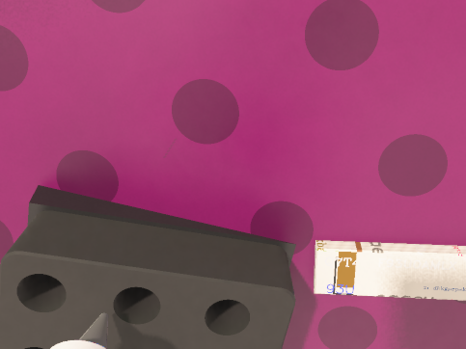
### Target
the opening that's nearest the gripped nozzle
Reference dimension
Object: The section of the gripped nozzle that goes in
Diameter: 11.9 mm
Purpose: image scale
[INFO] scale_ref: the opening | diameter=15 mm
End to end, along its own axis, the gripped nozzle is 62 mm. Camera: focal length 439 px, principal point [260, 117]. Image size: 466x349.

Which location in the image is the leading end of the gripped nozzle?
[104, 315]
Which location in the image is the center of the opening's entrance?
[137, 305]
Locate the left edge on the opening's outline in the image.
[113, 300]
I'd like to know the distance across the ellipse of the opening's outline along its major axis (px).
47
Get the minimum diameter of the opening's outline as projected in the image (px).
37
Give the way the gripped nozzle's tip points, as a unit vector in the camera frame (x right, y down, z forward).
[0.00, -0.37, 0.93]
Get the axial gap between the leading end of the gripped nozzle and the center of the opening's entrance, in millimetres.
4.1
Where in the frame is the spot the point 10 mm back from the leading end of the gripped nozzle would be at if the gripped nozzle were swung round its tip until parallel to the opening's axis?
[95, 341]
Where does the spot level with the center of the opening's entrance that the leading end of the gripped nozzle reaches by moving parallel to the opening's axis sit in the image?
[108, 306]
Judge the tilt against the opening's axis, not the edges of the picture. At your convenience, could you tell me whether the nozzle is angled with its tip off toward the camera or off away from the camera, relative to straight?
Toward
